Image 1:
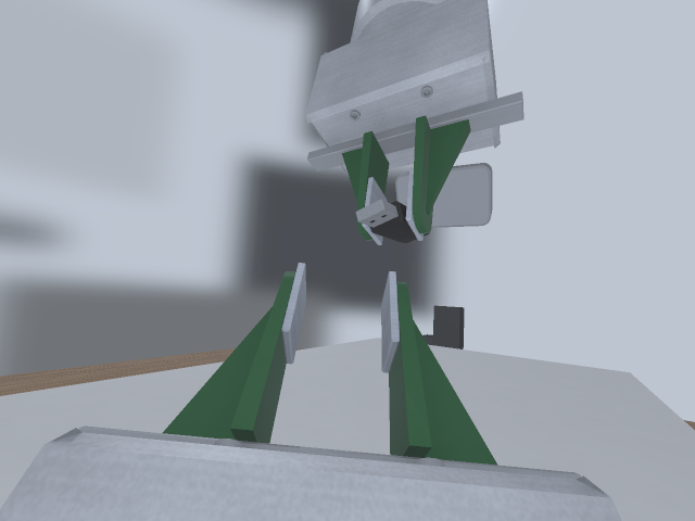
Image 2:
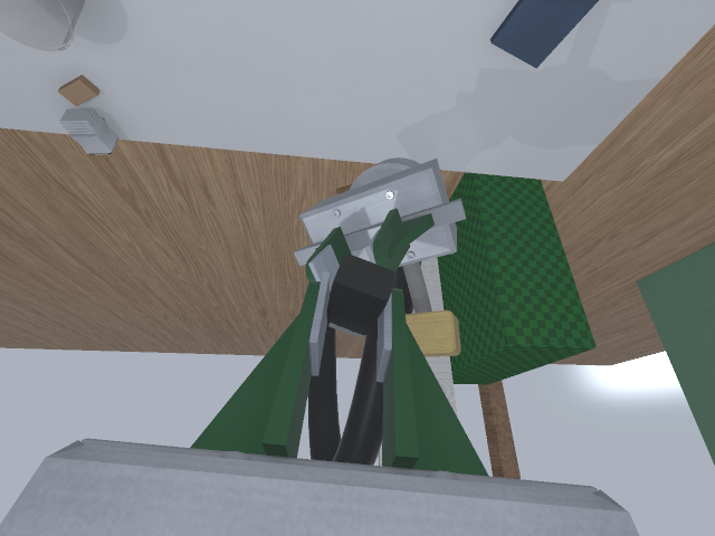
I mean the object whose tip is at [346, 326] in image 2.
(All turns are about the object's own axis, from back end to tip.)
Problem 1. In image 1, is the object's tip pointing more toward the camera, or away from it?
toward

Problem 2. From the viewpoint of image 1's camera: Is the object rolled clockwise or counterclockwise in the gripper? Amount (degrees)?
14° counterclockwise
